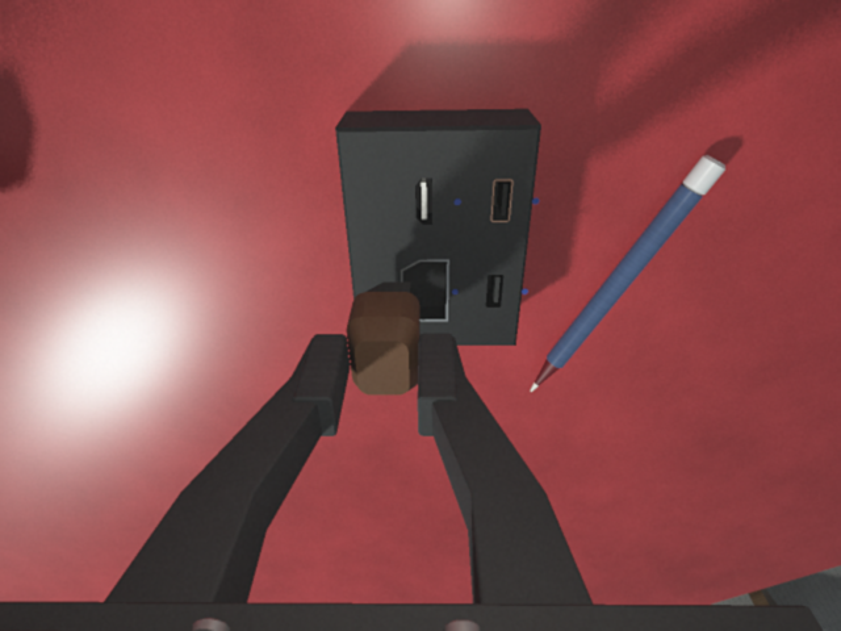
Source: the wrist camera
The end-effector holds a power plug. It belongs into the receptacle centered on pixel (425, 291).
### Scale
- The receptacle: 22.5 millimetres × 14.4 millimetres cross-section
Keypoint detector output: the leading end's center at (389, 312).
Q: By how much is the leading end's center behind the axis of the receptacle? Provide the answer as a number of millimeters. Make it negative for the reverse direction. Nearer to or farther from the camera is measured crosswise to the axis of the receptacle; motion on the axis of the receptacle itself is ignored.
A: +3.0

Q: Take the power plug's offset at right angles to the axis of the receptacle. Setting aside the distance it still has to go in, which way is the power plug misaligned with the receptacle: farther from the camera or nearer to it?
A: Farther

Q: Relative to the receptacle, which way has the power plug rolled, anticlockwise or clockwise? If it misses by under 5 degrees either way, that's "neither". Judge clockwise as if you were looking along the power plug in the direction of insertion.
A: neither

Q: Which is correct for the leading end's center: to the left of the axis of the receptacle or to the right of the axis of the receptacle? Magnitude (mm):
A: 11.2 mm left

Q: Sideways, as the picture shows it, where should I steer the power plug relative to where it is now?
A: Further right

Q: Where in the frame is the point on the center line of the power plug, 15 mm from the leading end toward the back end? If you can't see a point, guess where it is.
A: (386, 340)

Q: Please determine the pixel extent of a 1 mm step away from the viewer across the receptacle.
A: 2.6

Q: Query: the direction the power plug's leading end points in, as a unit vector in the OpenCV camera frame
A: [0.01, -0.56, 0.83]

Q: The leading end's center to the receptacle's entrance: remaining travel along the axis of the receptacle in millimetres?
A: 9.1 mm

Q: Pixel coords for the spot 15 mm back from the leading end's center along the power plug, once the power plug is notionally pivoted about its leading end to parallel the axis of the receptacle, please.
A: (386, 340)

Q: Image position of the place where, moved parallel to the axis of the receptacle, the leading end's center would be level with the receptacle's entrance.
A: (391, 297)
